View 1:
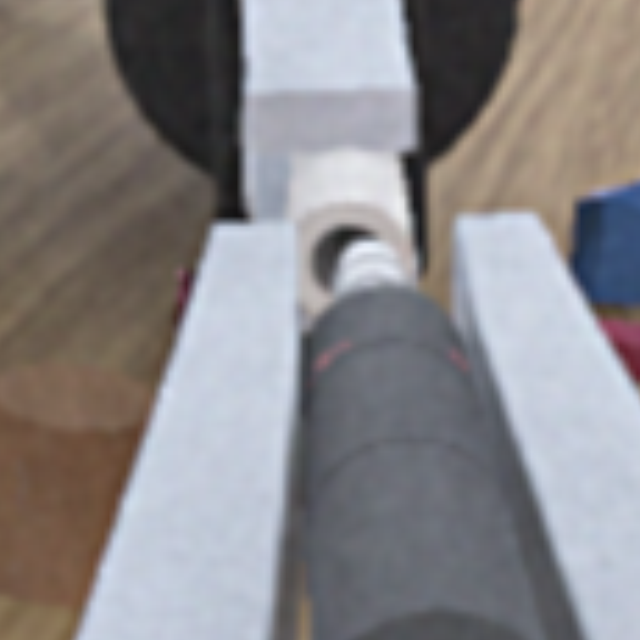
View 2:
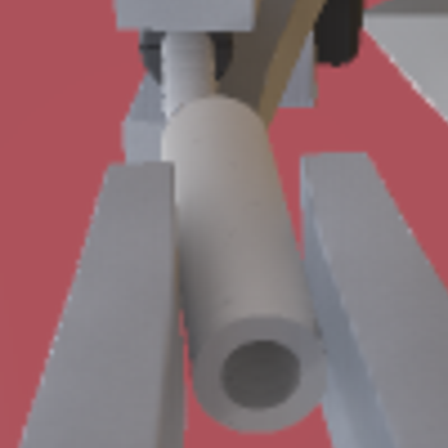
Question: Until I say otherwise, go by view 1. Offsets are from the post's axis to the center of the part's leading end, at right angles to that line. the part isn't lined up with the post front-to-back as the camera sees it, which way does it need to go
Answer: forward, toward the camera
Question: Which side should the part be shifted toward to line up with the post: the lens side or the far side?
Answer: the lens side
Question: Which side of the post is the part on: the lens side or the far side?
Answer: the far side
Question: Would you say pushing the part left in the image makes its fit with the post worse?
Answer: Yes
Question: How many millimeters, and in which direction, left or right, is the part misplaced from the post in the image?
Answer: 2 mm, left
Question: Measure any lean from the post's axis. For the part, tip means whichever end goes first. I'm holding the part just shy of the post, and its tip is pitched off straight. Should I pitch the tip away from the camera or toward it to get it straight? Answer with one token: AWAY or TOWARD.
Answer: AWAY
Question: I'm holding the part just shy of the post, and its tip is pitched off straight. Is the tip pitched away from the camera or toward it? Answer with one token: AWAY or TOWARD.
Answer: TOWARD
